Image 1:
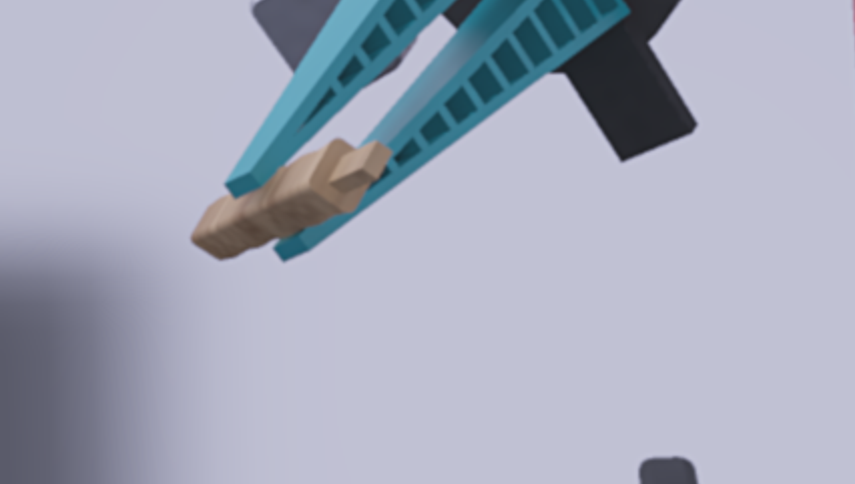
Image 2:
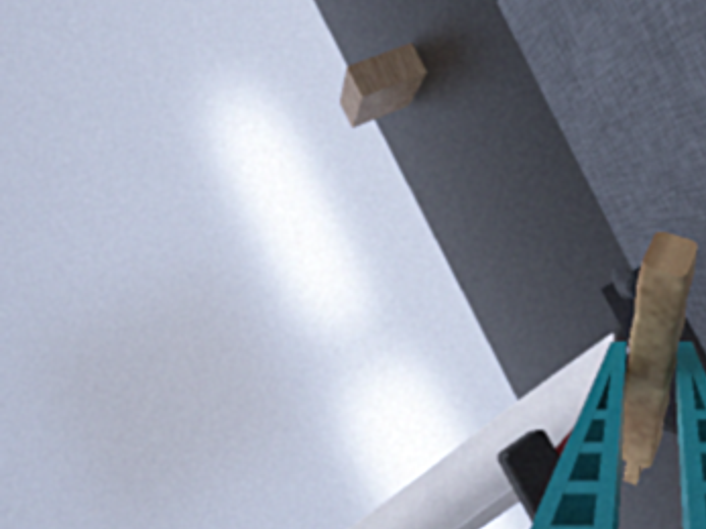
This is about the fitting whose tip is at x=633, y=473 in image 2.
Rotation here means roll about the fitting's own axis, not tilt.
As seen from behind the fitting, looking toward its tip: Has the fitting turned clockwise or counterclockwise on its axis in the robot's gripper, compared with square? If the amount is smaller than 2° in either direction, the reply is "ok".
clockwise
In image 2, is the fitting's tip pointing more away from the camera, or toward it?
away
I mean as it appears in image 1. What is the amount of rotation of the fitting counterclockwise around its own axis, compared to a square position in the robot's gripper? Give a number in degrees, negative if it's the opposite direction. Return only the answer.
18
